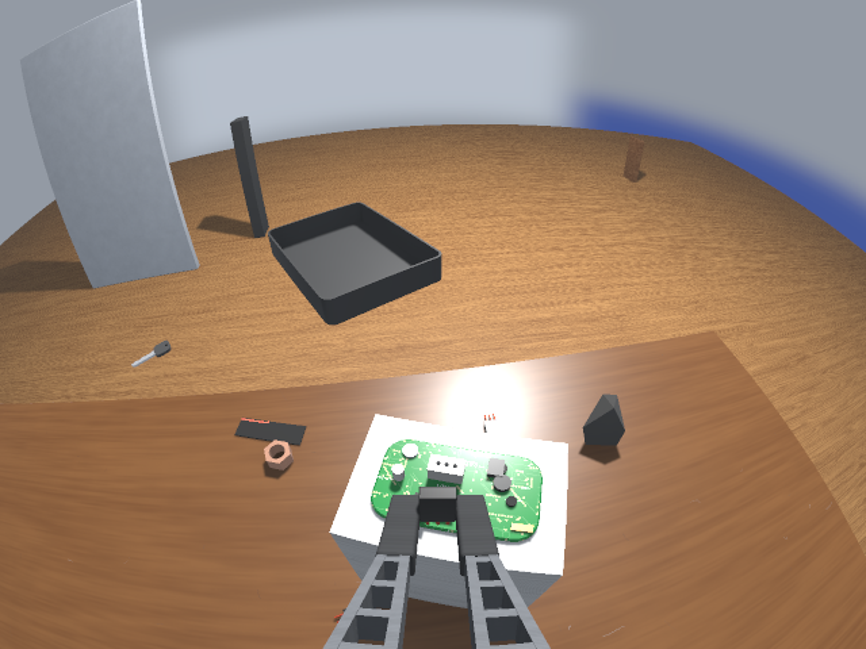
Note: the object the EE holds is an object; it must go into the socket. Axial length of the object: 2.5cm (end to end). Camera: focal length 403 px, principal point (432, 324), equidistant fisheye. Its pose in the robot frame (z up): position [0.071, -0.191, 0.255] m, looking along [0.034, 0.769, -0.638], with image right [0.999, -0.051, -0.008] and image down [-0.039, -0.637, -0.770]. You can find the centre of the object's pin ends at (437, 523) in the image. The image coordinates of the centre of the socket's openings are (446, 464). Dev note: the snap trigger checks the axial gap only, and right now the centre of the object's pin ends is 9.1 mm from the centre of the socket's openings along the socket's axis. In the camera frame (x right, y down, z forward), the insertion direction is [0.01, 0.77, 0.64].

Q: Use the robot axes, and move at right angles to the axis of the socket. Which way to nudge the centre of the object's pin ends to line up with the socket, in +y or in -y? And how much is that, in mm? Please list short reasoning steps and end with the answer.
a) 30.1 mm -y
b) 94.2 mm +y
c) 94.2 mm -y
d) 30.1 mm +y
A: Move right ≈ 2.8 mm, along [1.00, -0.09, 0.00]
Move away from the camera ≈ 30.4 mm, along [0.09, 1.00, 0.00]
y: 2.8 × -0.09 + 30.4 × 1.0 = 30.1 mm
Final answer: d
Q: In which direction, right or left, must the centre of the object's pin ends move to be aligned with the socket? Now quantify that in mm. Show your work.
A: Bottom at (437, 523), socket at (446, 464)
Gap along the axis ≈ 9.1 mm
Pushed straight in, it lands at (437, 532)
Its miss has a component of 7.2 px left
Scale that way ≈ 2.55 px/mm
Offset = 7.2 / 2.55 = 2.8 mm
Final answer: right, 2.8 mm
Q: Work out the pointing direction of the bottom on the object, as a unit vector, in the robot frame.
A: [0.00, 0.00, -1.00]
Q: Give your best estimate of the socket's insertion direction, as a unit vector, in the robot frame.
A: [0.00, 0.00, -1.00]
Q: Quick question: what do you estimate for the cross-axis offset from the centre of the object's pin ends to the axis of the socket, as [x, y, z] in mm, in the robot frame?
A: [5.4, 30.0, 0.0]
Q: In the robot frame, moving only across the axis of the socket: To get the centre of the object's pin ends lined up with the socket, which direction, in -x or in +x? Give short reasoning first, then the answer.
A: Move right ≈ 2.8 mm, along [1.00, -0.09, 0.00]
Move away from the camera ≈ 30.4 mm, along [0.09, 1.00, 0.00]
x: 2.8 × 1.0 + 30.4 × 0.09 = 5.5 mm
Final answer: +x
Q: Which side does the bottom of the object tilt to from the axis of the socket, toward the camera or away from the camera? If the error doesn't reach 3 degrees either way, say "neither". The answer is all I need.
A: neither
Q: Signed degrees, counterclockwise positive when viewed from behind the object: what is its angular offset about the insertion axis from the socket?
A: +12
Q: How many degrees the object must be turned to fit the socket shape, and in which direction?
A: 12° clockwise
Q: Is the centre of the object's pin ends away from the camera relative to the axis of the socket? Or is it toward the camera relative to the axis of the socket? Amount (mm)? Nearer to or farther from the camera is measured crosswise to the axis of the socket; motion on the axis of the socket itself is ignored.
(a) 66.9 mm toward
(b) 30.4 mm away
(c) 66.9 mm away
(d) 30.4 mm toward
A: d
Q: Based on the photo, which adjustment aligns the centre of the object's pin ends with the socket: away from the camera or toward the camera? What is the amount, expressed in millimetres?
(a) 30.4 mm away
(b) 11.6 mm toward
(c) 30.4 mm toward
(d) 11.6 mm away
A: a
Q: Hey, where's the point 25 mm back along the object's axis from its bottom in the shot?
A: (437, 493)
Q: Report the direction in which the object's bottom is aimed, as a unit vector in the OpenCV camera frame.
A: [0.01, 0.77, 0.64]
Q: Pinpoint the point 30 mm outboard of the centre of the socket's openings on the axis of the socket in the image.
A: (448, 422)
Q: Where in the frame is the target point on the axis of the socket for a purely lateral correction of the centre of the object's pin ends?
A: (447, 453)
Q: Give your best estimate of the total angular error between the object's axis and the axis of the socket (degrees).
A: 0 degrees
